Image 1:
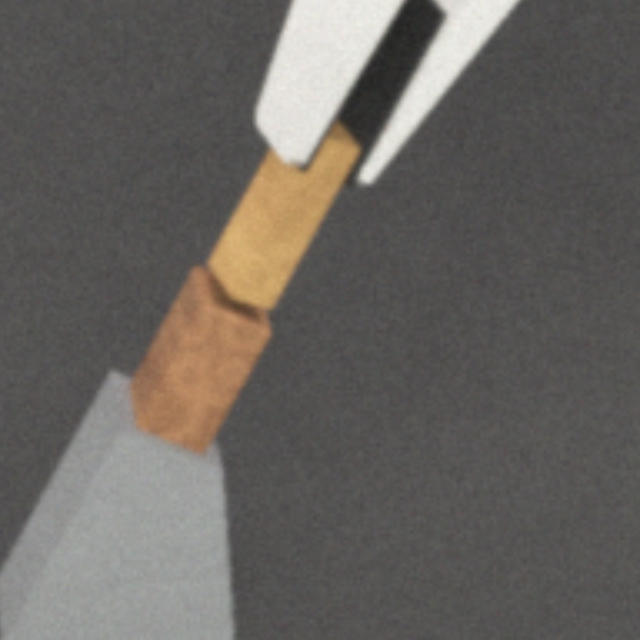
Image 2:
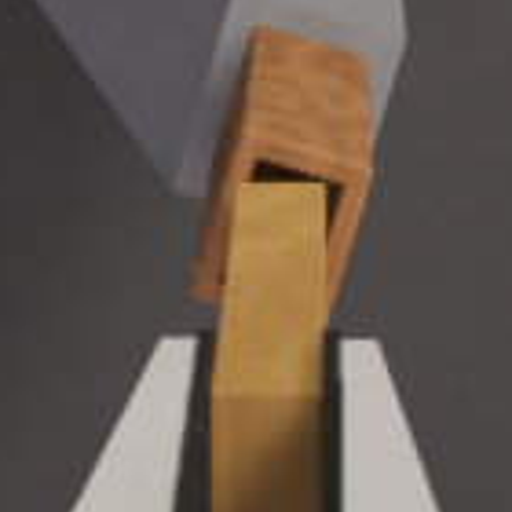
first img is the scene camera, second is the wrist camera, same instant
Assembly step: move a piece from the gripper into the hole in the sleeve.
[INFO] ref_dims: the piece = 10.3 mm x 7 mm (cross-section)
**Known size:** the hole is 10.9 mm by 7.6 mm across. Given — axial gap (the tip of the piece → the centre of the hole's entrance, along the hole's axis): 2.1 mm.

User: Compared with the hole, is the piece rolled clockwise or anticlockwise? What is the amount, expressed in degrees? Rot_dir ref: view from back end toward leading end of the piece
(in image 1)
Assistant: anticlockwise, 17 degrees
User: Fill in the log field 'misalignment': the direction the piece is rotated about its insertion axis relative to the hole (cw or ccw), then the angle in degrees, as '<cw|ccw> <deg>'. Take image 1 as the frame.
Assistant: ccw 17
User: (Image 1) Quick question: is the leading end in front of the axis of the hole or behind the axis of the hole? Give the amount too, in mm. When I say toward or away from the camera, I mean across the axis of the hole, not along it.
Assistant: 0.0 mm
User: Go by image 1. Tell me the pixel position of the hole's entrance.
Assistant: (233, 298)
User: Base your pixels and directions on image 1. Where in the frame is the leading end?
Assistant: (239, 286)
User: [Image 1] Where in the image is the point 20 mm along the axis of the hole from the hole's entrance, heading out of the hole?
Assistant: (296, 185)
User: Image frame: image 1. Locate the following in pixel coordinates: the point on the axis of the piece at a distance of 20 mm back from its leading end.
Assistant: (301, 173)
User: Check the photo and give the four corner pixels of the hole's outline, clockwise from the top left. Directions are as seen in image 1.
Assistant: (207, 273), (252, 292), (260, 323), (215, 304)
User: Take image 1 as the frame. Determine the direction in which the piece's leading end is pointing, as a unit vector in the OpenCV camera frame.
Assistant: [-0.47, 0.85, 0.23]
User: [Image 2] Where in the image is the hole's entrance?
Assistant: (281, 234)
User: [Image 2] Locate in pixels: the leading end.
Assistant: (281, 247)
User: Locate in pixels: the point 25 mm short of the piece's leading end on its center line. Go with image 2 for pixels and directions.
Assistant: (268, 443)
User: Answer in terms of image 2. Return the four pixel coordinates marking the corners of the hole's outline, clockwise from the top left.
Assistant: (256, 156), (345, 184), (305, 311), (217, 283)
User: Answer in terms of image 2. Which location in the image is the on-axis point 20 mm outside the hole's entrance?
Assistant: (271, 379)
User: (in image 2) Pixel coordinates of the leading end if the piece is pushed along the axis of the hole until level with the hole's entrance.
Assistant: (282, 234)
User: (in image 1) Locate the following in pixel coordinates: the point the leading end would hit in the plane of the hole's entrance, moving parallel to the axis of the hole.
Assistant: (233, 297)
